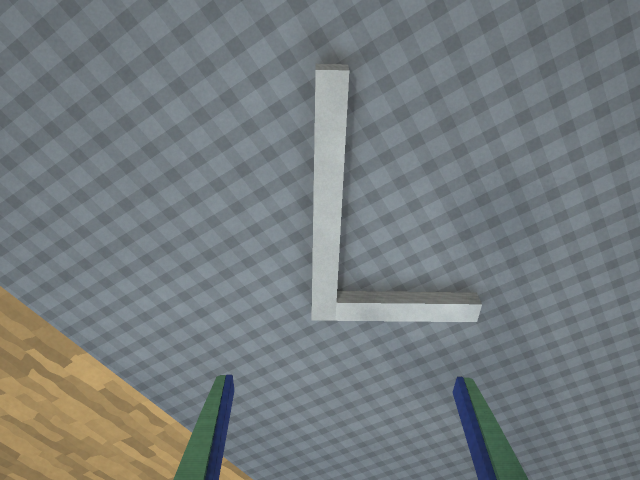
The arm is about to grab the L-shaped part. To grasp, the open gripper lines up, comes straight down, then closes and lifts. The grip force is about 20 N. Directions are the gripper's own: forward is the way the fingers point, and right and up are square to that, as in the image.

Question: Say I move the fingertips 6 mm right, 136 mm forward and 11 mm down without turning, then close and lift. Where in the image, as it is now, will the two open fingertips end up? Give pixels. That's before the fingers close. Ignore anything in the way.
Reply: (284, 190) and (399, 192)

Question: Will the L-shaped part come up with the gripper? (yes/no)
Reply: yes
